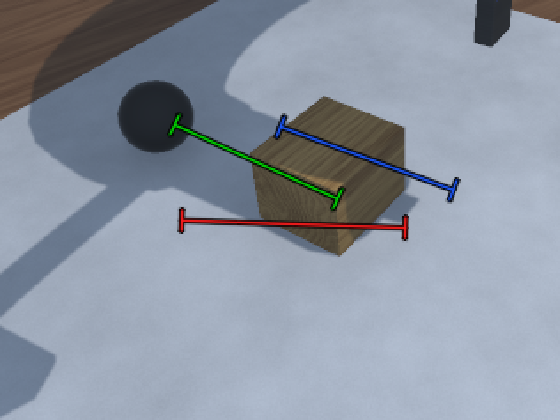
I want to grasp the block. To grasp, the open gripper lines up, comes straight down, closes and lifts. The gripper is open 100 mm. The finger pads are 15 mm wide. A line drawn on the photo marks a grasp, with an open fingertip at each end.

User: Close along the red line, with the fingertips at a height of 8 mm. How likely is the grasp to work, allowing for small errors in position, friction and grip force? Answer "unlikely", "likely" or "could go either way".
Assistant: unlikely
